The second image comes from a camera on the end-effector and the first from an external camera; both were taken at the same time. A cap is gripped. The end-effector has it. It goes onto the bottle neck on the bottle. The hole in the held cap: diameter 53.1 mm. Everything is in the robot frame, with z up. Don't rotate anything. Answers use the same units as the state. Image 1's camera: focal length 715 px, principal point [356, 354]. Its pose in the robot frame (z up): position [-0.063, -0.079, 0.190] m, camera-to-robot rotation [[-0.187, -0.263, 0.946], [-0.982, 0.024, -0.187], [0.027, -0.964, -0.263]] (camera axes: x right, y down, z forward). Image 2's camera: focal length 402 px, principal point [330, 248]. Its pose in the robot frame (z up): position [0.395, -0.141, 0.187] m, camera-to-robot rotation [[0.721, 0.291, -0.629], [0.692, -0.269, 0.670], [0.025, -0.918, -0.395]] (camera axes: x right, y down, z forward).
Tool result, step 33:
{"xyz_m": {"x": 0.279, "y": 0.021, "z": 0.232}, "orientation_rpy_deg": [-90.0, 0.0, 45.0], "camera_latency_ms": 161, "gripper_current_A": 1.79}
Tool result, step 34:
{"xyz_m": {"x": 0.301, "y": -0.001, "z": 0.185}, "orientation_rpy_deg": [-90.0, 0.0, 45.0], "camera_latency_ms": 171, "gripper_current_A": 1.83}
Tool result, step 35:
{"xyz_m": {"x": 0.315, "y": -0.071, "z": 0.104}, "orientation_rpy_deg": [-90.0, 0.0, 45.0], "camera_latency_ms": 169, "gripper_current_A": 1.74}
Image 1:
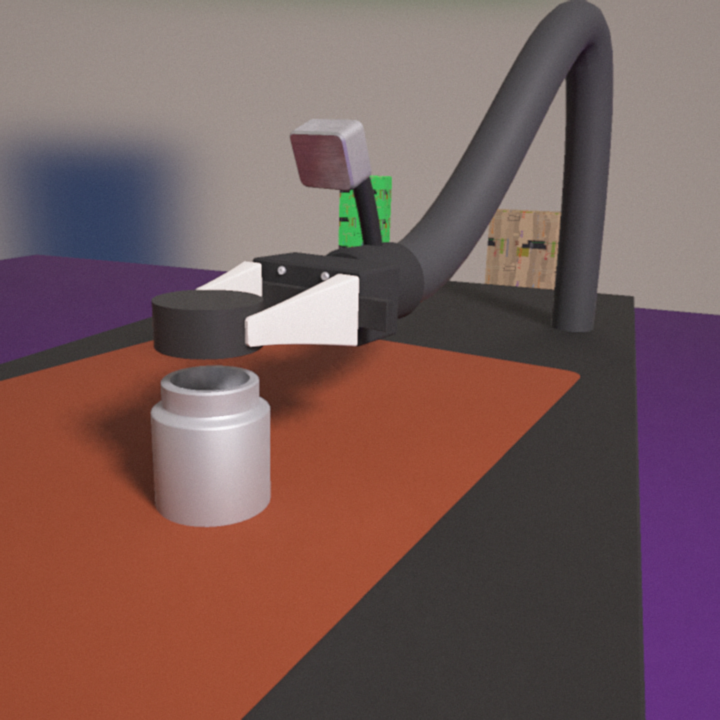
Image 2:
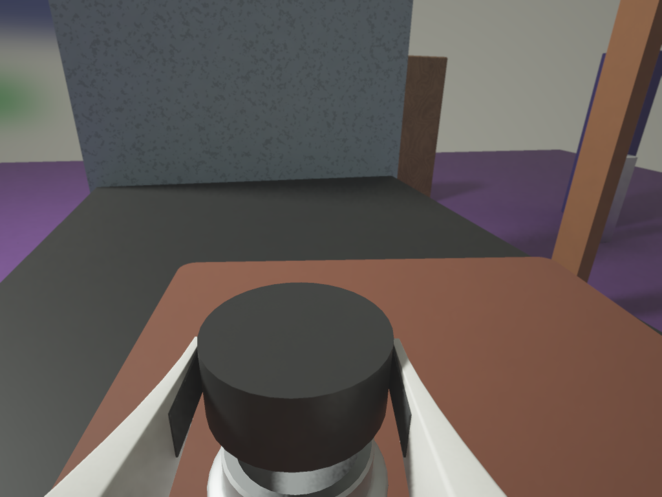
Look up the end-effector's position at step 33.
{"x": 0.279, "y": 0.021, "z": 0.232}
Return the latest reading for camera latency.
169 ms
